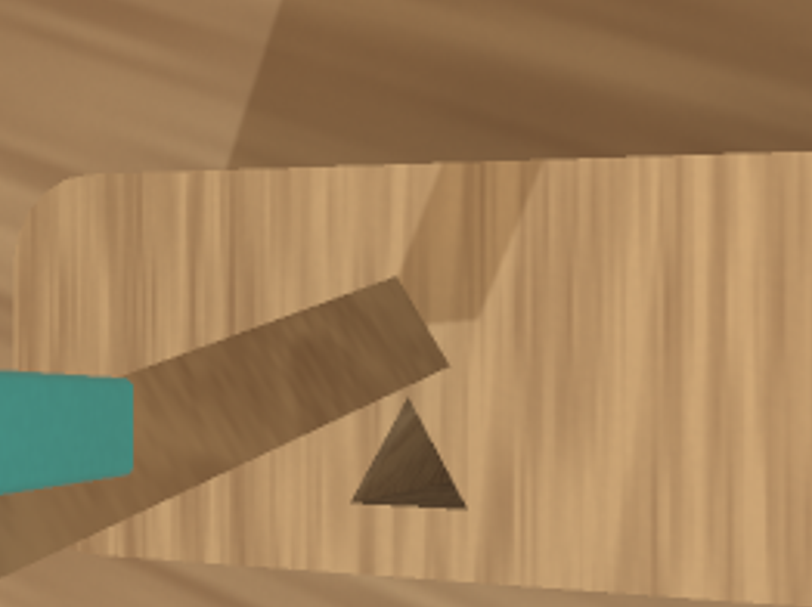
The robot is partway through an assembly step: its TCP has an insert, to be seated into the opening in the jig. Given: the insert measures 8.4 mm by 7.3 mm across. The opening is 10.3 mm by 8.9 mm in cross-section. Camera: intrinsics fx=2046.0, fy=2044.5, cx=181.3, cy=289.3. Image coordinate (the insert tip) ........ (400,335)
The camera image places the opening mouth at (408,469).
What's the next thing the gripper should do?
Tilt the insert's tail end 9° up in the image and 5° toward the camera, pivoting on its tip. Move the insert 10.8 mm down in the image and 1.8 mm away from the camera. Then guide it straight in.
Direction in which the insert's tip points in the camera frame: [0.53, -0.17, 0.83]
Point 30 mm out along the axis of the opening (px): (238,503)
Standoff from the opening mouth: 2.2 mm
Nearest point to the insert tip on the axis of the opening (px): (397,471)
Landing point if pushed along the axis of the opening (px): (410,334)
